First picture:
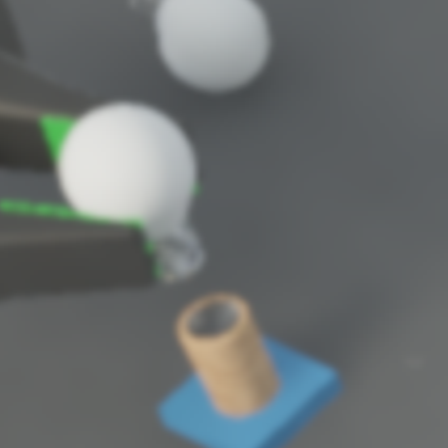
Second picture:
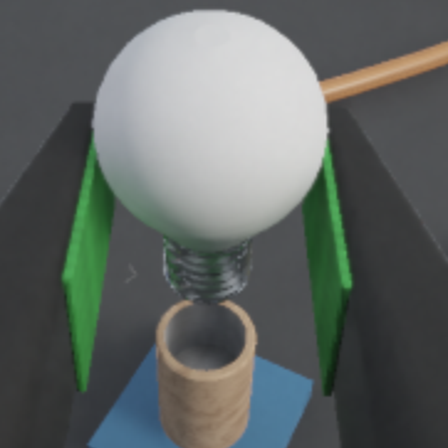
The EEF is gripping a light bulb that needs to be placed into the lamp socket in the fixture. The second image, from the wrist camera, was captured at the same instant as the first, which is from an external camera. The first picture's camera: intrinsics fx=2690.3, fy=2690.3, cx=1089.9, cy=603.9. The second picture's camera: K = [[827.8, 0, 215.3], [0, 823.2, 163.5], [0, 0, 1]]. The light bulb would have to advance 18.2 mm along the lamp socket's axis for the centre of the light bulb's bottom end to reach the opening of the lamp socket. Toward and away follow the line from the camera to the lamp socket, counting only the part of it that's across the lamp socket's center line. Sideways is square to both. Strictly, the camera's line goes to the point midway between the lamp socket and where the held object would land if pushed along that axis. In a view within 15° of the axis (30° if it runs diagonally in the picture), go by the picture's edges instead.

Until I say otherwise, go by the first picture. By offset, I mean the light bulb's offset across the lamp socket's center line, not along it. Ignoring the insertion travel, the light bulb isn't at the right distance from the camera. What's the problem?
It's too far from the camera.

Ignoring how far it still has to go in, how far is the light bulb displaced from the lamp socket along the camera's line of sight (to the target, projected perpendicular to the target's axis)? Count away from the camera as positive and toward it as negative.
+1 mm

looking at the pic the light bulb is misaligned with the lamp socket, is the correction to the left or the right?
to the right
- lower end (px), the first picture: (177, 262)
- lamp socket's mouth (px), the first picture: (213, 320)
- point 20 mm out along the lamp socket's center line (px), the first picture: (182, 256)
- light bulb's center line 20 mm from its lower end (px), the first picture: (142, 195)
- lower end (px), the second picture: (207, 270)
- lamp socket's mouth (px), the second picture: (205, 335)
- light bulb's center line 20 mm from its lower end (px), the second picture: (209, 171)
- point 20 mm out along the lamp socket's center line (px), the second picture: (207, 252)
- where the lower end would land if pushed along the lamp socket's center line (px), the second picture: (205, 345)
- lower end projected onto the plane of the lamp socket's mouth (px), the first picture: (205, 320)

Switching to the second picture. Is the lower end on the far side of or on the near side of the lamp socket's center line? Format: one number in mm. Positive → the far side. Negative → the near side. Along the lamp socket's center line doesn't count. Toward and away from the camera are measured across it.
-2

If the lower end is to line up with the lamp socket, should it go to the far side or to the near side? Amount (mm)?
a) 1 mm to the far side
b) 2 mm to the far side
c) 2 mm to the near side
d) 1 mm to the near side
b
